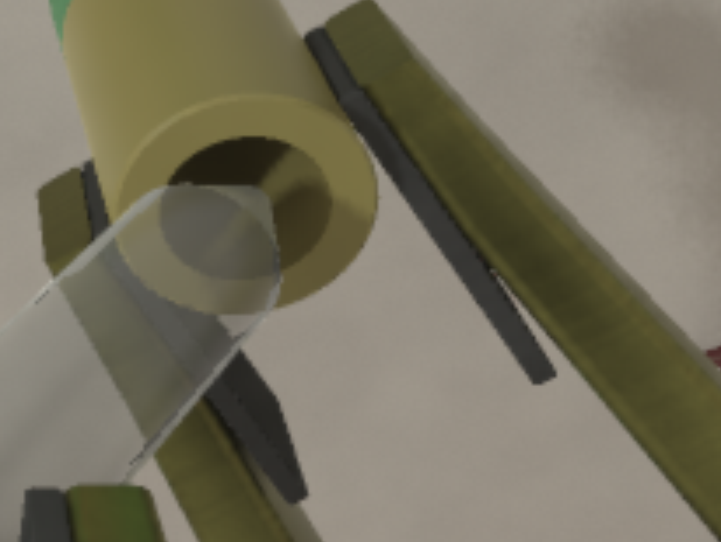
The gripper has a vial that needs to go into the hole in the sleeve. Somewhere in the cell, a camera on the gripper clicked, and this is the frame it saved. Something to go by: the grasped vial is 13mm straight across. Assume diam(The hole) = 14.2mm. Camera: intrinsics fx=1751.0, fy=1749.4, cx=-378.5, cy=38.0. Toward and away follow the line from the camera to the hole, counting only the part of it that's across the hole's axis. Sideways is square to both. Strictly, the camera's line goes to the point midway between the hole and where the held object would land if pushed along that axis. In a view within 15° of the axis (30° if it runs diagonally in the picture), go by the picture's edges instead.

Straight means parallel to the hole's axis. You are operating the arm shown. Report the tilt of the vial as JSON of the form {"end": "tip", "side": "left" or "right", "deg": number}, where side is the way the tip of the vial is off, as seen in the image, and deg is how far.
{"end": "tip", "side": "right", "deg": 27.8}
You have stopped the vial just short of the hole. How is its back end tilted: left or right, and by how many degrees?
Left, 27.8°
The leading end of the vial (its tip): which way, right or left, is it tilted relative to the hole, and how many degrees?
Right, 27.8°
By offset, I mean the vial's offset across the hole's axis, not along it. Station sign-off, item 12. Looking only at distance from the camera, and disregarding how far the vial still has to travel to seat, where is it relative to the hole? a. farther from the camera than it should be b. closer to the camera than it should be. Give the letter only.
b
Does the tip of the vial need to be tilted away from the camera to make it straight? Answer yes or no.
no
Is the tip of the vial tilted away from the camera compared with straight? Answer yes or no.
yes
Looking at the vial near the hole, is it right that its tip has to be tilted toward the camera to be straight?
Yes
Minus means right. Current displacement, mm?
-0.7 mm
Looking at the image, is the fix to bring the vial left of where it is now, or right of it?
The fix is to bring it left.
